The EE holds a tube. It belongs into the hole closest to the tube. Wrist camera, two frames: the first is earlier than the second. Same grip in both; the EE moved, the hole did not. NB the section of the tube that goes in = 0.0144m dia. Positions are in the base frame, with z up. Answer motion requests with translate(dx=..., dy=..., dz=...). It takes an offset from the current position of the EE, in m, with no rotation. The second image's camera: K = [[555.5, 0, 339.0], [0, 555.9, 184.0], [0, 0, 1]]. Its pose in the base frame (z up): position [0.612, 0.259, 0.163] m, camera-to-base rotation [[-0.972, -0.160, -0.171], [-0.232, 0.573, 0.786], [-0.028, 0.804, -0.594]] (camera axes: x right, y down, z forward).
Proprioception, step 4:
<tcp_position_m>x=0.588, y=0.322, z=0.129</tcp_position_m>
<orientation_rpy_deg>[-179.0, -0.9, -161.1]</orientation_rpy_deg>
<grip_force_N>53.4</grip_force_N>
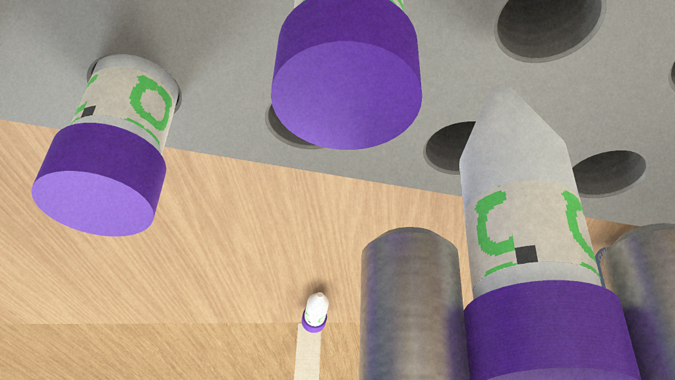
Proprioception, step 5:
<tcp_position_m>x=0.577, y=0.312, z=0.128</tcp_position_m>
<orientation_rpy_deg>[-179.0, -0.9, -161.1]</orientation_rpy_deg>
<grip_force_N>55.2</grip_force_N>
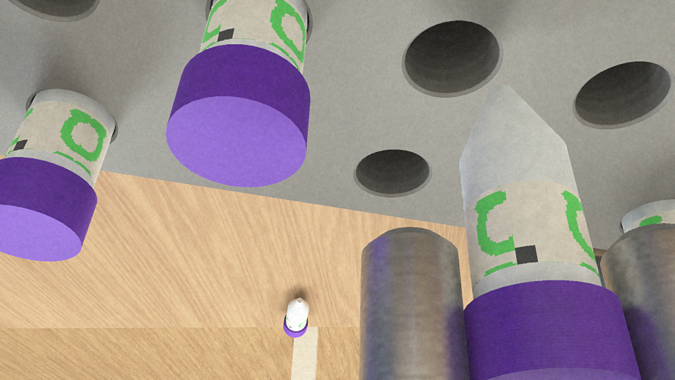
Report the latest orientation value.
[-179.0, -0.9, -161.1]
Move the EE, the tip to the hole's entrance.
translate(dx=0.006, dy=0.002, dz=-0.007)
